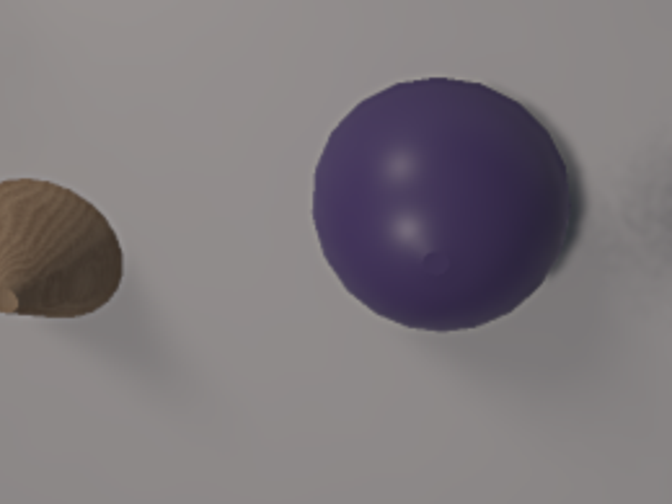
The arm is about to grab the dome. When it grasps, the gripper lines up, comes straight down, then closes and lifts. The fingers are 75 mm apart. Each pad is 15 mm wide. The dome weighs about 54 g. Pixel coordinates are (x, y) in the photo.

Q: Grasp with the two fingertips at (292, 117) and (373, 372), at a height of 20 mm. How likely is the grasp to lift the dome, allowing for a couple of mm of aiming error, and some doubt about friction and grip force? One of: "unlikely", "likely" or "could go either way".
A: unlikely
